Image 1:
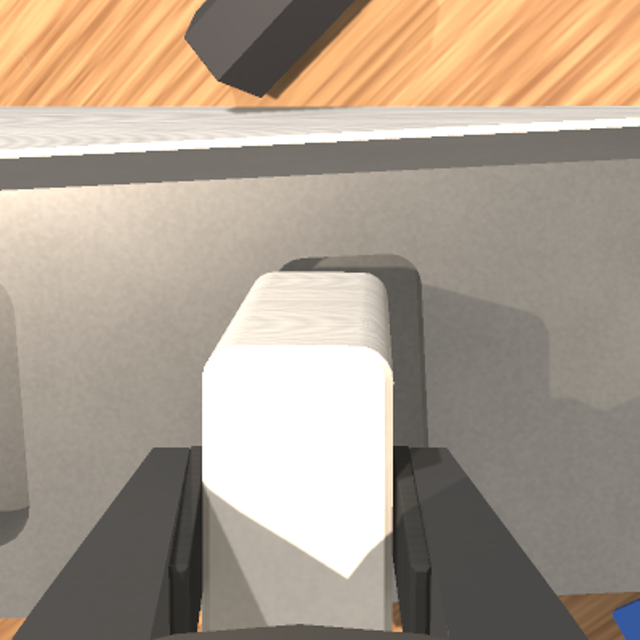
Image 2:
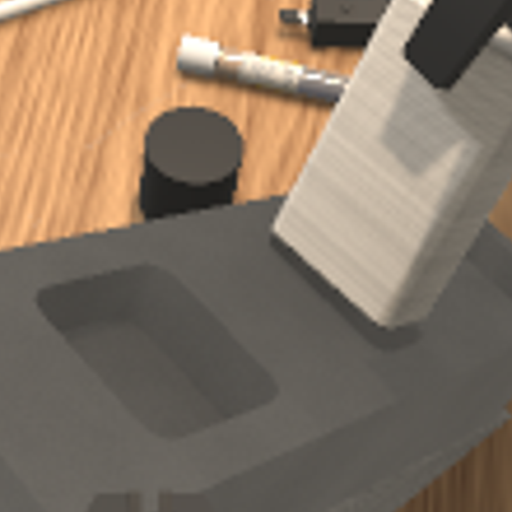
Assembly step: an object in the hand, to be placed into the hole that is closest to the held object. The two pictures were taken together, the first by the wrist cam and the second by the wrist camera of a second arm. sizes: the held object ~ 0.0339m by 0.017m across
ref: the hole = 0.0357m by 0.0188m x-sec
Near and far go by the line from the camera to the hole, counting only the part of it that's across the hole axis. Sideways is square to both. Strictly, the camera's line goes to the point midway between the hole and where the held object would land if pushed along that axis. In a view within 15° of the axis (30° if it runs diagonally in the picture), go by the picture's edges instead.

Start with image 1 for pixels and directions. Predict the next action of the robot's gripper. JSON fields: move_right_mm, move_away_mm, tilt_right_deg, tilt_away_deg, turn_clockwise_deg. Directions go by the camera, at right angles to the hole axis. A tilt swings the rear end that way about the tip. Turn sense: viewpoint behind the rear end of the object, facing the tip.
{"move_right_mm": 4.2, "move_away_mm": -0.3, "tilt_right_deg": 1, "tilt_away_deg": 4, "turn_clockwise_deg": -3}
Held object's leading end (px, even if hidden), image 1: [318, 406]
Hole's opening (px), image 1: [352, 394]
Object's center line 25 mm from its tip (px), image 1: [310, 453]
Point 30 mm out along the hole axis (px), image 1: [355, 468]
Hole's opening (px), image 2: [345, 287]
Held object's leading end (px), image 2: [347, 273]
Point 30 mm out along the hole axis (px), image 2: [423, 176]
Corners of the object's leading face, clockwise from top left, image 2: [269, 229], [315, 221], [425, 317], [382, 330]
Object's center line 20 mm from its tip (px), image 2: [392, 193]
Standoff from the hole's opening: 5.0 mm
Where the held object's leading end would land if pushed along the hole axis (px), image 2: [334, 291]
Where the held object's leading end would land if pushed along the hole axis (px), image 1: [318, 396]

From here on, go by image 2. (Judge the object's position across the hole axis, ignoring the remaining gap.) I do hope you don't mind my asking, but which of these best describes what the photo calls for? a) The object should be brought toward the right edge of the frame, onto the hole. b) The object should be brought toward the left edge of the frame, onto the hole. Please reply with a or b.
a

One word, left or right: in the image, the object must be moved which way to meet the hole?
right
